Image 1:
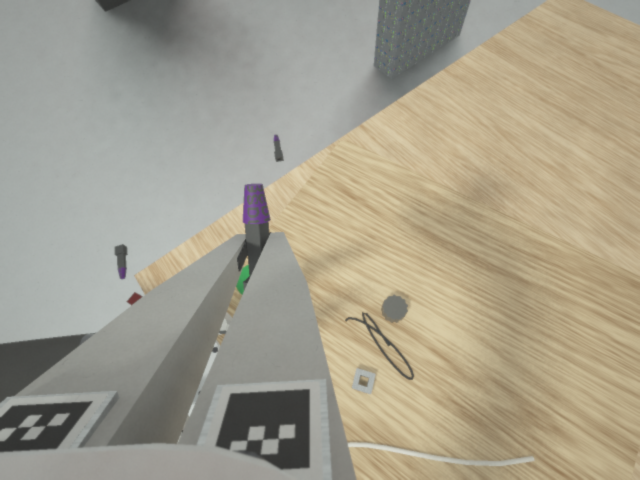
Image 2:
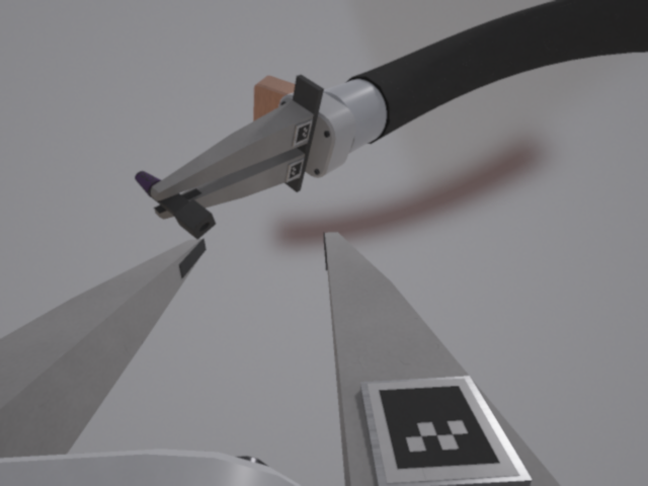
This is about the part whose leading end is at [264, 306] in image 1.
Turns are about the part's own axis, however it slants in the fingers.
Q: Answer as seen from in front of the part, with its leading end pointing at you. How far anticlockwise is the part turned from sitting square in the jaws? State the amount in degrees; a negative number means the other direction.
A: +14

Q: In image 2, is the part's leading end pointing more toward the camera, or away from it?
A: Toward
